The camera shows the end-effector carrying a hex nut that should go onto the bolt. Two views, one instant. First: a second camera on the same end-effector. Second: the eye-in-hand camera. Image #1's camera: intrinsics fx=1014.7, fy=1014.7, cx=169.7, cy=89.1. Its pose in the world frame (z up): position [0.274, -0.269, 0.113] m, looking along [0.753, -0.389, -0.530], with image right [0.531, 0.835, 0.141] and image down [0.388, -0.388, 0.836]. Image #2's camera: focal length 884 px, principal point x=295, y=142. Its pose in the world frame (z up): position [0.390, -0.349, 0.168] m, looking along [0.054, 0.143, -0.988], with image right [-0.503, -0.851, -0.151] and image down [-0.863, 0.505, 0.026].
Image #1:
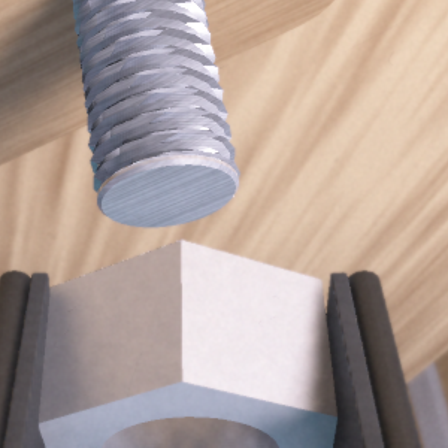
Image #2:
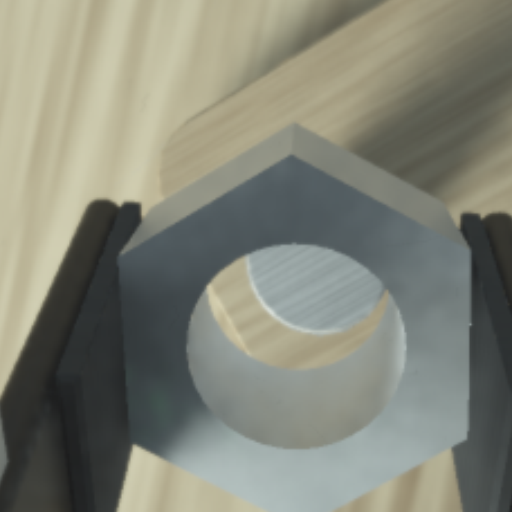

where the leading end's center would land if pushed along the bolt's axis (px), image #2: x=317, y=260
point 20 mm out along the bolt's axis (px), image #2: x=294, y=291
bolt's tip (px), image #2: x=317, y=261
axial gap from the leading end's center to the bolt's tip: 17 mm
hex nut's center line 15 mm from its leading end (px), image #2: x=296, y=340
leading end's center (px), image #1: x=188, y=320
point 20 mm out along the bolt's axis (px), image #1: x=191, y=342
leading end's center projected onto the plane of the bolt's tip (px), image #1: x=169, y=198
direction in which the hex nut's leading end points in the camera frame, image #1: [0.00, -0.75, 0.67]

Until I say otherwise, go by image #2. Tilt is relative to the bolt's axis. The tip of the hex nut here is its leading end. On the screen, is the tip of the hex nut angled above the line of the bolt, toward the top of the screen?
Yes

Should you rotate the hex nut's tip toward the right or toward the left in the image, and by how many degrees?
Toward the right, 7.7°

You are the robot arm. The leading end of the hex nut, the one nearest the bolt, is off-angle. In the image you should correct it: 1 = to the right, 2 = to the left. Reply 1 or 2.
1
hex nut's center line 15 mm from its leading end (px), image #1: x=189, y=437

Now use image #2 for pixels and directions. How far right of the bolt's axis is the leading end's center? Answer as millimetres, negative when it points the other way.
0
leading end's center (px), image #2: x=298, y=284
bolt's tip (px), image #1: x=168, y=197
